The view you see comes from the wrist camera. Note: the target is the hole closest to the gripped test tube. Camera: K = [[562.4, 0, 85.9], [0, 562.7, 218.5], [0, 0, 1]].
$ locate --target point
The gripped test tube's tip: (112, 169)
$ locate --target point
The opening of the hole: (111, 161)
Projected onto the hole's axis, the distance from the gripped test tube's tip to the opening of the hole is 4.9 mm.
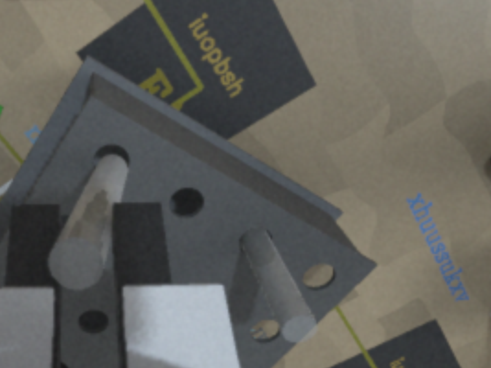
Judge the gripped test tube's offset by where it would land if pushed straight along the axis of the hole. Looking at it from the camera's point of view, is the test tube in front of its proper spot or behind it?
behind

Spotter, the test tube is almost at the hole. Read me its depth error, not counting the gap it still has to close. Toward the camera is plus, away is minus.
-2 mm

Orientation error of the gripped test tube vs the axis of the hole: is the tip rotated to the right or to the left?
right

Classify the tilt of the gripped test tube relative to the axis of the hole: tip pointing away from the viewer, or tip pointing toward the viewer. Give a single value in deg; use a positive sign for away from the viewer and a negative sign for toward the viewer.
14

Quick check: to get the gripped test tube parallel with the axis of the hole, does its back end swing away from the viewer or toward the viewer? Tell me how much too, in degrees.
14° away

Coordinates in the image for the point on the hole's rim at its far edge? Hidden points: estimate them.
(113, 177)

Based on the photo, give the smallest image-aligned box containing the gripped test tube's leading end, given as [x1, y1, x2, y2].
[98, 155, 126, 183]

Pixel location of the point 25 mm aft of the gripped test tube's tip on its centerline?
(107, 183)

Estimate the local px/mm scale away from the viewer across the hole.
2.2

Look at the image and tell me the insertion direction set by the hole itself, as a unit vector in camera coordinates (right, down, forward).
[-0.01, -0.50, 0.87]

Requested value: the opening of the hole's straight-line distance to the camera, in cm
23.8 cm

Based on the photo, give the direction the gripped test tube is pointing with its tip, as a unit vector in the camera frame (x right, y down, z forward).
[0.12, -0.28, 0.95]

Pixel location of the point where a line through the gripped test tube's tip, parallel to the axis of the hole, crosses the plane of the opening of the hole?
(111, 164)
